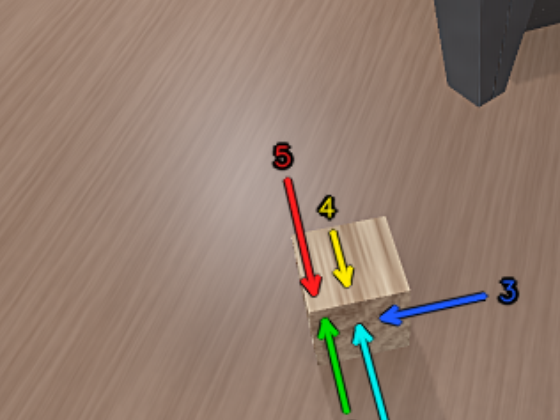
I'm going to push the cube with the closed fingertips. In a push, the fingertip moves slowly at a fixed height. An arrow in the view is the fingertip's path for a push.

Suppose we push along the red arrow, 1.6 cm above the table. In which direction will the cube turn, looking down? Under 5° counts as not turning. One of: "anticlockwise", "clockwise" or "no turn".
anticlockwise

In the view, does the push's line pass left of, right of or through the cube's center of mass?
Left of it

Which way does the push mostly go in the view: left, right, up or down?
down
